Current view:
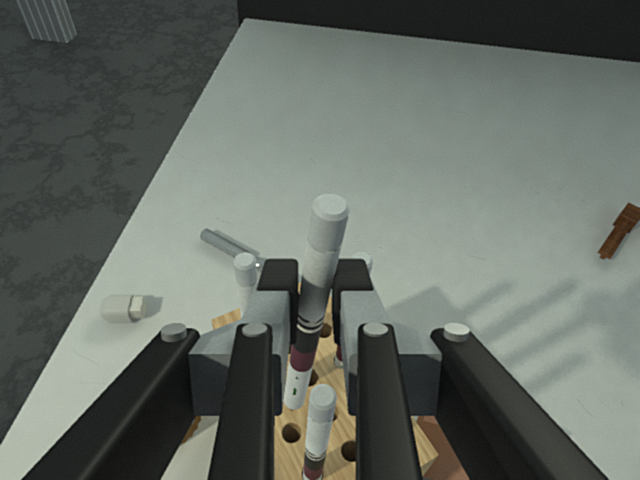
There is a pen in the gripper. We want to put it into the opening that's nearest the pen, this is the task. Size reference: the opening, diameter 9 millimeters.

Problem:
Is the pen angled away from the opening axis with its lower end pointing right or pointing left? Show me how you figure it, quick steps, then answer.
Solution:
Lower end at [292, 410]
50 mm back along its center line: [302, 354]
If it were straight, that would be at [293, 351]
The difference has a component of 9.7 px right
At about 3.02 px/mm, that's 9.7 / 3.02 = 3.2 mm
Its top leans asin(3.2 / 50) = 4° that way, so its lower end points left
Answer: Left
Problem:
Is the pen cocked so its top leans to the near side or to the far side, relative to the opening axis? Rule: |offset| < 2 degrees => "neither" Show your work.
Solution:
If it were straight, the pen would be seen about 21° from end-on
It's seen about 21° from end-on
Its top leans 21 - 21 = 0°
Answer: neither
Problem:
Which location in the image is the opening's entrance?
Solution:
[291, 432]
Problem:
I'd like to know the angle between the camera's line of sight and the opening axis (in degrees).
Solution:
19 degrees
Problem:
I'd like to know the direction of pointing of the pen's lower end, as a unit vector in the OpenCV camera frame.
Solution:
[-0.11, 0.64, 0.76]
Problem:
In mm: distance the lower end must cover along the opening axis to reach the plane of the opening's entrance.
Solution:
26.7 mm
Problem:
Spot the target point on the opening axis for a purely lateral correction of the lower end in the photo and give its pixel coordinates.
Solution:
[292, 409]
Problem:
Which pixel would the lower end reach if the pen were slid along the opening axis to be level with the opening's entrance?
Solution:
[291, 432]
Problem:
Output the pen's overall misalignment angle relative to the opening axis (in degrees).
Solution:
4 degrees
